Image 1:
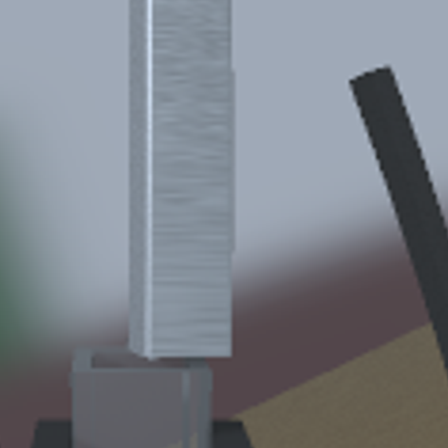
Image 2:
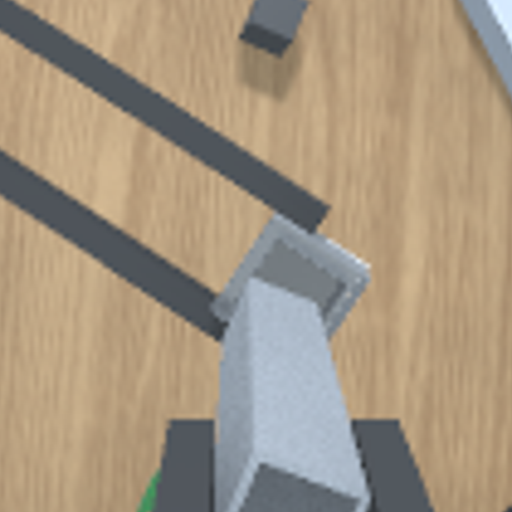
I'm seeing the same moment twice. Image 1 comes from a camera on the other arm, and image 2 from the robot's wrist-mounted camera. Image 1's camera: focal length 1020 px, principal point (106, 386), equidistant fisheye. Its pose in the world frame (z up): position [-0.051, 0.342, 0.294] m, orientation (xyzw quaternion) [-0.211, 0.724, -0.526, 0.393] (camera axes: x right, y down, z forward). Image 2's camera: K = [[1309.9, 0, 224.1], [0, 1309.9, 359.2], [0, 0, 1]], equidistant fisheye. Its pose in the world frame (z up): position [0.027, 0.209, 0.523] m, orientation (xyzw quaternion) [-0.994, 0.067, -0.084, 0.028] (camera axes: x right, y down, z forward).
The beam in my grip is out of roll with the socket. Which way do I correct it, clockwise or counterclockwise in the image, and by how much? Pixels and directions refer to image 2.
Clockwise, by 11°.
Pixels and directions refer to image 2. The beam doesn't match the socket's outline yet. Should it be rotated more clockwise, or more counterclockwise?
It should be rotated more clockwise.
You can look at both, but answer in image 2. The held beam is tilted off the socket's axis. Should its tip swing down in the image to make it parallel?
yes
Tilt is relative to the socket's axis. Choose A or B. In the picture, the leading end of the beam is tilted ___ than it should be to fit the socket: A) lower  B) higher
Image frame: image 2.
B
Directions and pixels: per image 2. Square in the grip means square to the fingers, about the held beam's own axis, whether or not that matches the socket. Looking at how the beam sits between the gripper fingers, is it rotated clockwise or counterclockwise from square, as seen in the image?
Clockwise
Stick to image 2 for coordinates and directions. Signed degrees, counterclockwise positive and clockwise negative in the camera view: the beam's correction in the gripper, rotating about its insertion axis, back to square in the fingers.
22°
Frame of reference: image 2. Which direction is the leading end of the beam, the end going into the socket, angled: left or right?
left
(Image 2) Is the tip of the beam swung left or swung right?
It's swung left.
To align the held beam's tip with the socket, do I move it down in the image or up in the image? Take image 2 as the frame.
up
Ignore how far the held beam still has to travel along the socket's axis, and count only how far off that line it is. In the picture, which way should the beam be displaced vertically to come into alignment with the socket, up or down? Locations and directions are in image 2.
Up
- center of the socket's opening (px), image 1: (139, 359)
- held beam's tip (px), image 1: (178, 353)
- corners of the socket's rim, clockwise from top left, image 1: (92, 351), (183, 351), (190, 368), (91, 368)
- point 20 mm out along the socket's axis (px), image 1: (140, 244)
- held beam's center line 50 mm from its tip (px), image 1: (179, 65)
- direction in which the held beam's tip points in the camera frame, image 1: [0.00, 0.99, 0.12]
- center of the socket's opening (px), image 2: (289, 296)
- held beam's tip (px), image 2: (269, 324)
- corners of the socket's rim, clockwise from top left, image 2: (277, 238), (347, 285), (301, 353), (231, 307)
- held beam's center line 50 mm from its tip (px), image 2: (276, 393)
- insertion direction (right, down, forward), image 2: [0.08, -0.20, 0.98]
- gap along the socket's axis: 1 mm
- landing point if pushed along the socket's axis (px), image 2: (269, 323)
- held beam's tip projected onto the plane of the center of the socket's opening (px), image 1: (178, 359)
